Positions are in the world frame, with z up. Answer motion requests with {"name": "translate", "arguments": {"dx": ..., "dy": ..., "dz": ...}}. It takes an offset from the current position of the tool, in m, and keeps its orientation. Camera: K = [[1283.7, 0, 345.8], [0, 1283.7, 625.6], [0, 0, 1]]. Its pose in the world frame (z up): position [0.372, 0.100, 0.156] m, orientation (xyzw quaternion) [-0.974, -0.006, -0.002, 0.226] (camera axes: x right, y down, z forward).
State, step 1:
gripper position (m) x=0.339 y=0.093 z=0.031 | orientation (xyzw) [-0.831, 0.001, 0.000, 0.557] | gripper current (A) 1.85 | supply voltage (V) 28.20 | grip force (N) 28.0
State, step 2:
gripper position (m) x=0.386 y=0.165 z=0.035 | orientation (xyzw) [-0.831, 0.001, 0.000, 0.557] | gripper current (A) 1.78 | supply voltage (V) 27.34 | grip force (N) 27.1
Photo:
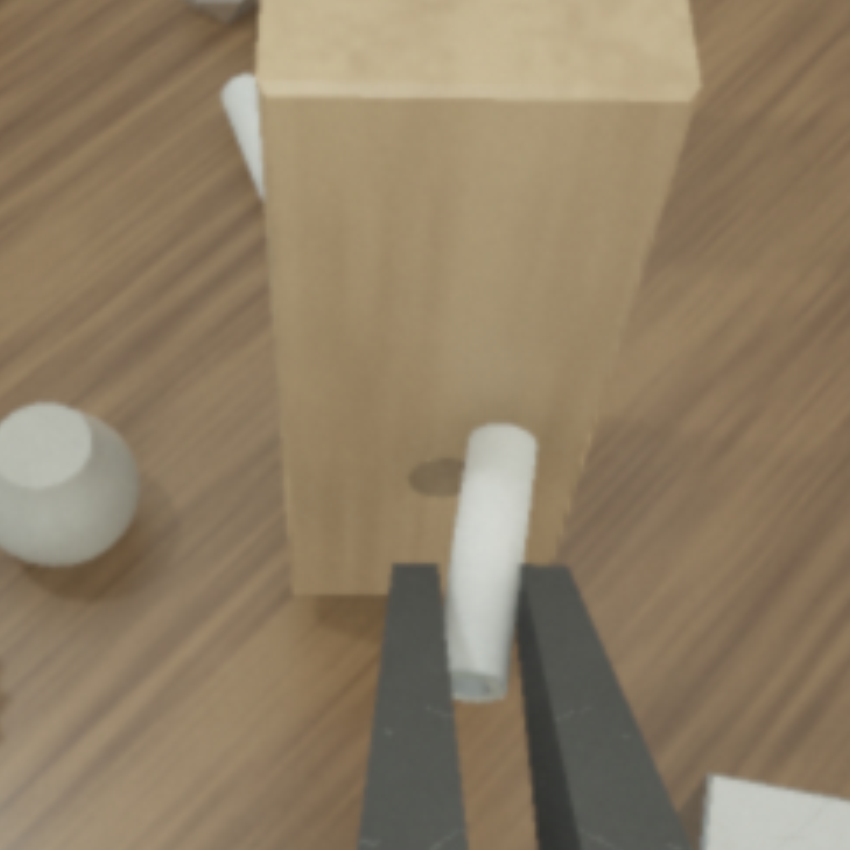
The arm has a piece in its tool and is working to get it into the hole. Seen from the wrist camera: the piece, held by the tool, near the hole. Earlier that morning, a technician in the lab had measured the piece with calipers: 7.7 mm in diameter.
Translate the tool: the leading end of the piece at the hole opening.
{"name": "translate", "arguments": {"dx": -0.006, "dy": 0.002, "dz": -0.010}}
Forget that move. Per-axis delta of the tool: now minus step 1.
x=0.047 y=0.072 z=0.004
